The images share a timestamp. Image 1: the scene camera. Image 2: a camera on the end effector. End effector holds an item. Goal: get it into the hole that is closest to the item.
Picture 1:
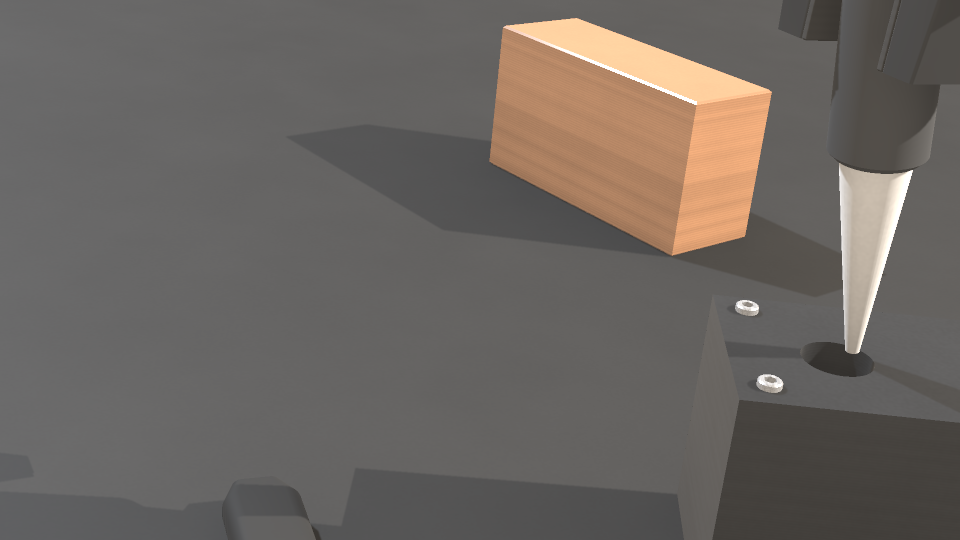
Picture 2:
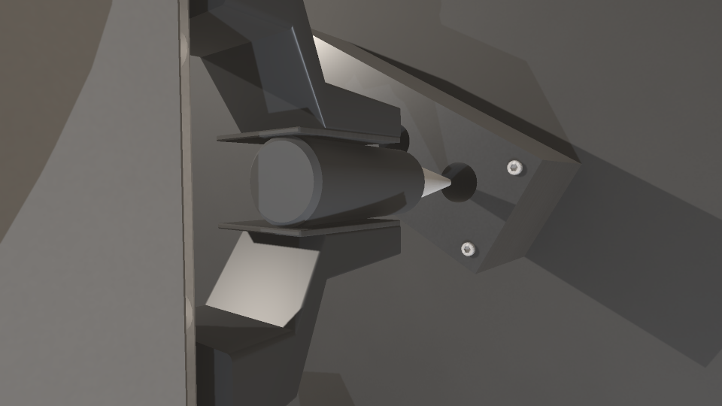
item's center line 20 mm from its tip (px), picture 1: [865, 244]
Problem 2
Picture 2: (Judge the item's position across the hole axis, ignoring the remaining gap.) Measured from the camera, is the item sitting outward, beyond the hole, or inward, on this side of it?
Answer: Outward
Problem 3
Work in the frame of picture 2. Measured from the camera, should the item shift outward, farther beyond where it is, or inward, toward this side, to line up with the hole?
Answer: Inward
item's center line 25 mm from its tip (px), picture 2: [414, 182]
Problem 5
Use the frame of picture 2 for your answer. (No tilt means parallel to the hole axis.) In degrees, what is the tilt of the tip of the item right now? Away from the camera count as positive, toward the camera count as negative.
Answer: +7.1°
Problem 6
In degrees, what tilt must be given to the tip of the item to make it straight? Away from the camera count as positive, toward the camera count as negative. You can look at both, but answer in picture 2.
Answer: -7.1°
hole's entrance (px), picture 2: [457, 182]
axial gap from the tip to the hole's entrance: 1 mm
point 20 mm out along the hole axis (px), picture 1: [861, 250]
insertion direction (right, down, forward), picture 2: [0.61, -0.04, 0.79]
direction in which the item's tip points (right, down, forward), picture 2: [0.51, -0.03, 0.86]
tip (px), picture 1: [852, 350]
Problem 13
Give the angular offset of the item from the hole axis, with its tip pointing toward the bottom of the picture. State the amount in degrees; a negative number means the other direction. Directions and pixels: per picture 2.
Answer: +0.2
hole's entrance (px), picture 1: [837, 358]
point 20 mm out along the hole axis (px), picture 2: [425, 182]
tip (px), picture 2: [447, 182]
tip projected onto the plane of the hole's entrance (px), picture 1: [850, 356]
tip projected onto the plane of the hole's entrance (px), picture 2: [449, 182]
